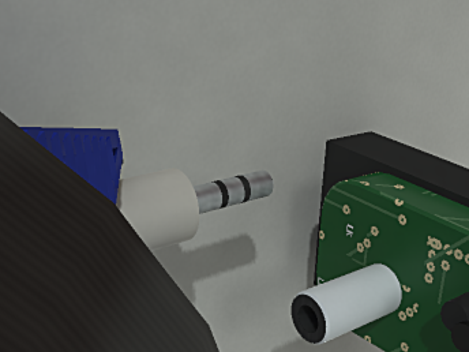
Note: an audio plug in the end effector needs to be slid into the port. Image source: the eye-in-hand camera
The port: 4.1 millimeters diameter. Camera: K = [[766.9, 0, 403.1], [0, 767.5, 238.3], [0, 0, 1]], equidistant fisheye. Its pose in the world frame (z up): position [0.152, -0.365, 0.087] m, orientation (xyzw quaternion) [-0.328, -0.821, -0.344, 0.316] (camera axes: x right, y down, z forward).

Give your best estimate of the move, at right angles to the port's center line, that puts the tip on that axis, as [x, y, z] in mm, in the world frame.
[11.4, 13.8, 7.5]

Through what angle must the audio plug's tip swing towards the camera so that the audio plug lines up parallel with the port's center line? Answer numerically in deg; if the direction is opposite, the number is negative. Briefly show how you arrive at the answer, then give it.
If it were straight, the audio plug would be seen about 53° from end-on
It's seen about 53° from end-on
Its tail end leans 53 - 53 = 0°
Answer: 0

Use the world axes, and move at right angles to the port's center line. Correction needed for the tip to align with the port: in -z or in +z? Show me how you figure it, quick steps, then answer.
Move down in the image ≈ 19.1 mm, along [0.53, 0.64, 0.55]
Move away from the camera ≈ 3.7 mm, along [0.35, 0.43, -0.83]
z: 19.1 × 0.55 + 3.7 × -0.83 = 7.4 mm
Answer: +z

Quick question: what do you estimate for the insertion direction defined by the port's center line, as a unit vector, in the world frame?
[-0.77, 0.64, 0.00]

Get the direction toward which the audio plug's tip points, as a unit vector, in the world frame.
[-0.77, 0.64, 0.00]

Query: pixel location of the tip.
(267, 182)

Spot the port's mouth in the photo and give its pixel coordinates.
(308, 318)

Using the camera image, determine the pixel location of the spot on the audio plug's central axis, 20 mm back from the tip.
(136, 215)

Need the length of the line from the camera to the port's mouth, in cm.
10.5 cm

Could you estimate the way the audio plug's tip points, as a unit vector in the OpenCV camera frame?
[0.66, -0.23, 0.72]

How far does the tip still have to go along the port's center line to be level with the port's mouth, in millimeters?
2.2 mm

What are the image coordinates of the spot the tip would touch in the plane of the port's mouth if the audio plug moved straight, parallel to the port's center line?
(280, 179)

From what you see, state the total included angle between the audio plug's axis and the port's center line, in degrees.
0°
